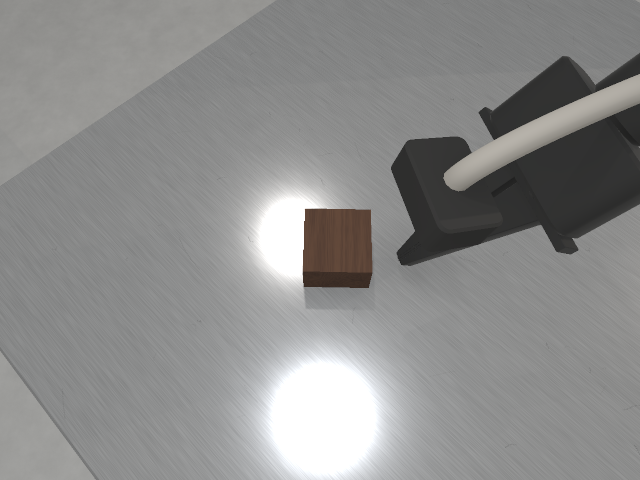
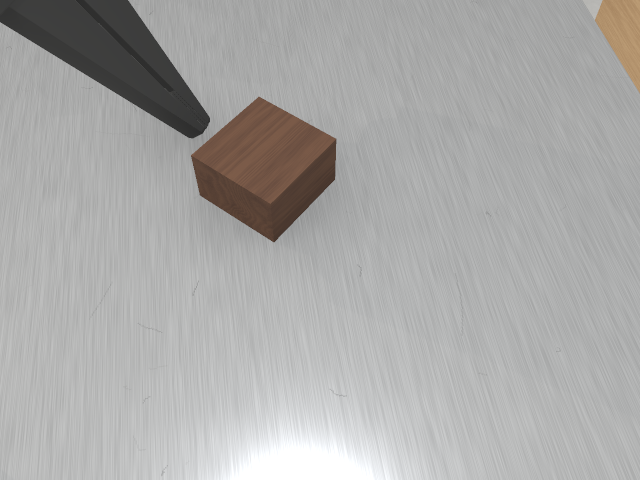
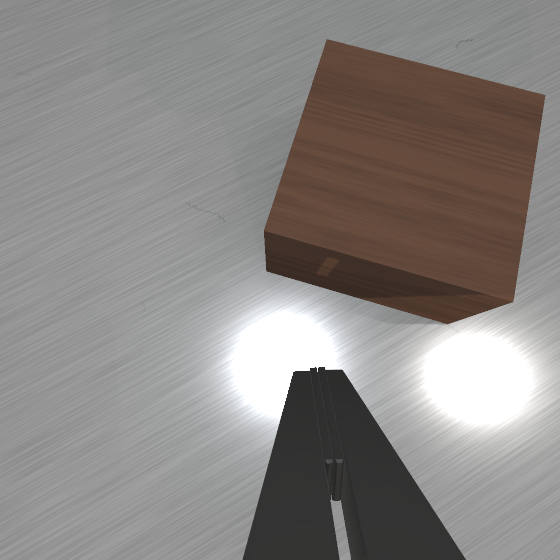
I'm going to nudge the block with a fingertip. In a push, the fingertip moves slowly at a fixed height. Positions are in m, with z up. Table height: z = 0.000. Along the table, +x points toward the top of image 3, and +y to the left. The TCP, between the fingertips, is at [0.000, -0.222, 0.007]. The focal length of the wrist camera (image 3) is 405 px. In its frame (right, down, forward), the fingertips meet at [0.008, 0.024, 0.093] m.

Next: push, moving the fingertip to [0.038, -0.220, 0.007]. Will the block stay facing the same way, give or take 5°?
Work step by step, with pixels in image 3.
The push goes from [316, 384] to [305, 231].
In image 3, it goes mostly up.
The center of mass is at [391, 192]. Projected to the push's height, it's at [383, 205].
The push's line passes left of the center of mass.
Pushing up, left of the center of mass, turns it clockwise.
Answer: No

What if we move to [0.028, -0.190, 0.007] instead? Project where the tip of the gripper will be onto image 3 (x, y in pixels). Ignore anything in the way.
[183, 268]
